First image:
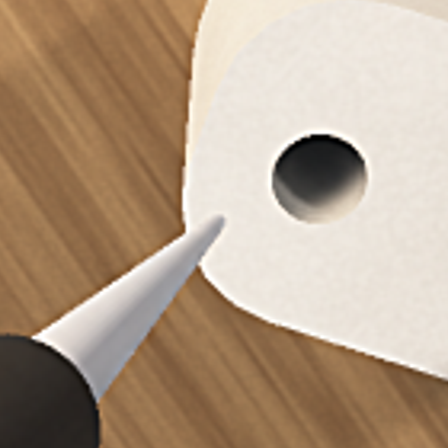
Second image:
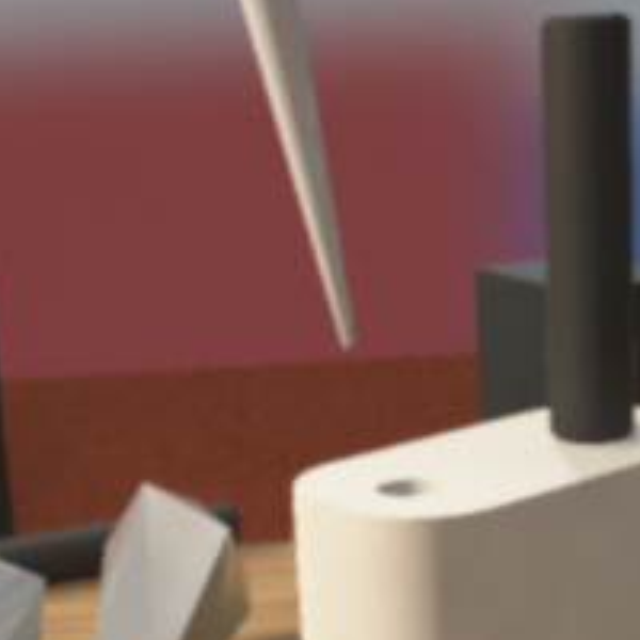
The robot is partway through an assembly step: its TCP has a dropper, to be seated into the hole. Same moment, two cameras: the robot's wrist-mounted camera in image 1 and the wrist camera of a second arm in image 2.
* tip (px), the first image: [217, 222]
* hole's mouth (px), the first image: [319, 179]
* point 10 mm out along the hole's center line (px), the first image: [323, 209]
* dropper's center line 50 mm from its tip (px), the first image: [35, 399]
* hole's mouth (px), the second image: [408, 487]
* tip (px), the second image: [349, 344]
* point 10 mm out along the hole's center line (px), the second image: [404, 413]
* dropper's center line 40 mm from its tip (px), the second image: [276, 25]
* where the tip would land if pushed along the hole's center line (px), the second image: [358, 504]
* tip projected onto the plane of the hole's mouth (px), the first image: [219, 158]
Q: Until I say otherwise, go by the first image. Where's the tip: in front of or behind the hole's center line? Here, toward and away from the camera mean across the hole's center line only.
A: in front
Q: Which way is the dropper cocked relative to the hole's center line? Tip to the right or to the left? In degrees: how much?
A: right, 14 deg
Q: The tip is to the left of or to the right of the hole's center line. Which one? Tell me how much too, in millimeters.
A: left, 9.1 mm
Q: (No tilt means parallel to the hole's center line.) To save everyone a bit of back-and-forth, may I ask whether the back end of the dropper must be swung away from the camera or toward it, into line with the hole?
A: Away
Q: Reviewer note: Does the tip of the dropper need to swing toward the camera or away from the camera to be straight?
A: The tip needs to swing 3° toward the camera.
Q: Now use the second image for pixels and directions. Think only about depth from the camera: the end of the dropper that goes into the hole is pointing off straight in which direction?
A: Away from the camera
